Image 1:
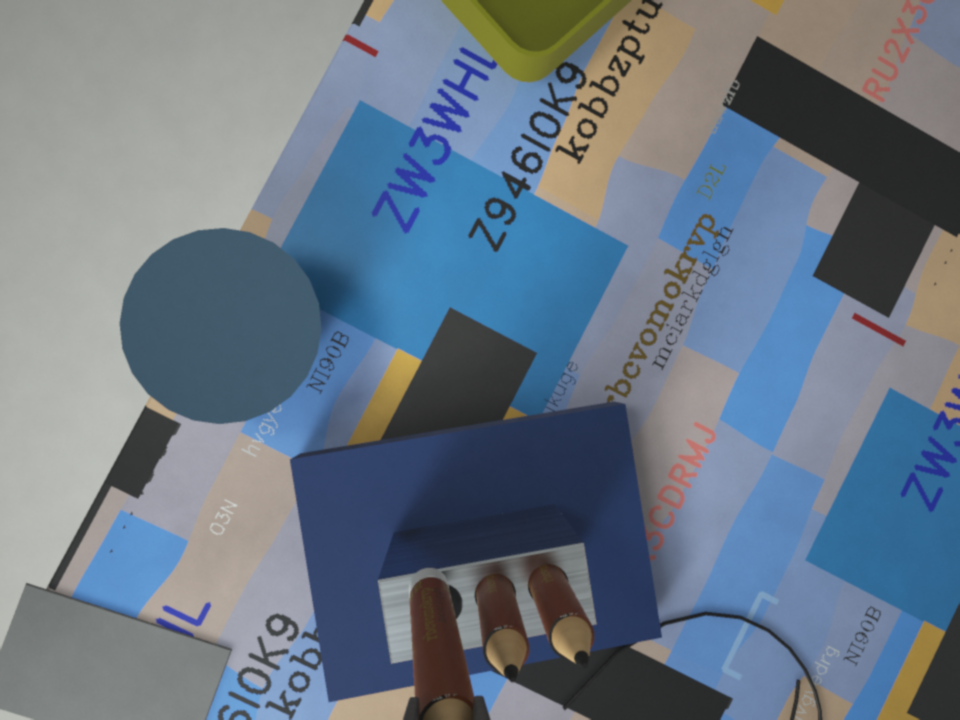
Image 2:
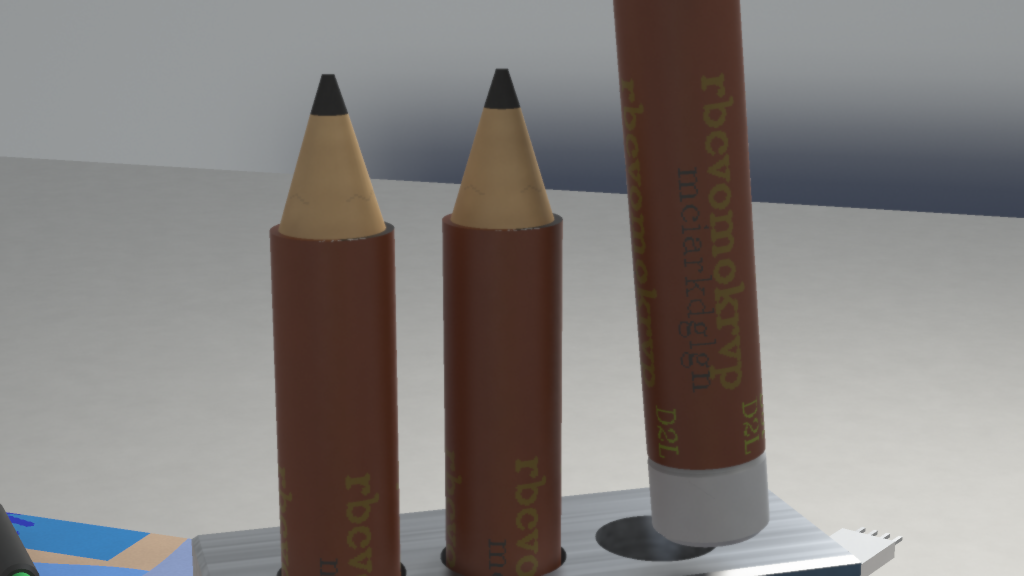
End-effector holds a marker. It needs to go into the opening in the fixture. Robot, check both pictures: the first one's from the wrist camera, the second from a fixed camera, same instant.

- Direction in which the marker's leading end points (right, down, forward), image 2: [0.09, 0.97, 0.23]
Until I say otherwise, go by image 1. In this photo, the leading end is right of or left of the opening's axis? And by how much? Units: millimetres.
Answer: Left, 5.5 mm
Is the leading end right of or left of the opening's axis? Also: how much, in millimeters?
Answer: Left, 5.5 mm
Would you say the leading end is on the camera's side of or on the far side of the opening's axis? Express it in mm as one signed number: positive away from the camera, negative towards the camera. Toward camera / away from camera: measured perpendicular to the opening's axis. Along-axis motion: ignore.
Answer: -8.5
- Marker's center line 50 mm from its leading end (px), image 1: x=437, y=651
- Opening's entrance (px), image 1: x=441, y=604
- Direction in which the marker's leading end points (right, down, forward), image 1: [-0.16, 0.00, 0.99]
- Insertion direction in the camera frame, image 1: [-0.07, 0.01, 1.00]
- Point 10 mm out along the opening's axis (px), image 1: x=441, y=615
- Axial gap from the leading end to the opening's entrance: 4.6 mm
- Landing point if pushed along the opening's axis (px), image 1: x=428, y=582
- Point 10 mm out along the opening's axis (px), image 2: x=658, y=464
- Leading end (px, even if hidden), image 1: x=428, y=586
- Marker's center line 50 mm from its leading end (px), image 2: x=685, y=131
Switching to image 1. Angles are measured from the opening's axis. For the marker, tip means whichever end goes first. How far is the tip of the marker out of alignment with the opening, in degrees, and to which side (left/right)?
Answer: 5 degrees, left
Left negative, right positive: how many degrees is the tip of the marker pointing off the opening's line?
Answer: -5°
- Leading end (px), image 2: x=711, y=527
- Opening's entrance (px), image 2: x=656, y=537
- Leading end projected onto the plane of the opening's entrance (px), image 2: x=710, y=561
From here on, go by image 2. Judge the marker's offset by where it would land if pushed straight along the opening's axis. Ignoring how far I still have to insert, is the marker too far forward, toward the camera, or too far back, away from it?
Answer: It's too far forward.
